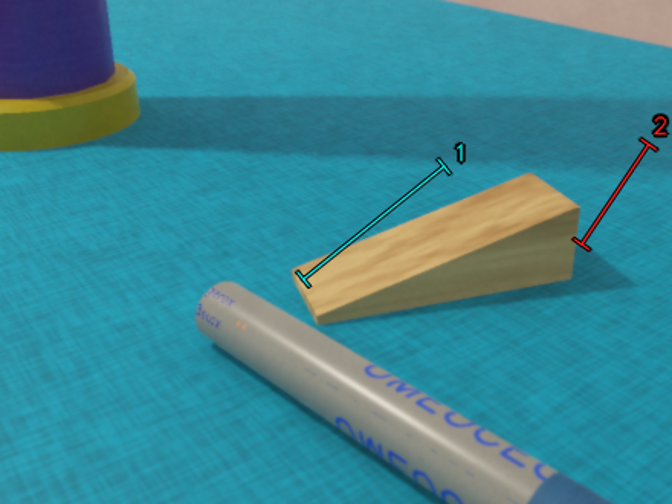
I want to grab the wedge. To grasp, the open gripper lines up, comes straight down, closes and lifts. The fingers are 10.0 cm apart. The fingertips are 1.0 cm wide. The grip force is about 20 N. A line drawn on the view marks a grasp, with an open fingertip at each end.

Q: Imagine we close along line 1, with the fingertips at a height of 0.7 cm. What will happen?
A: It slips out of the fingers as they lift.
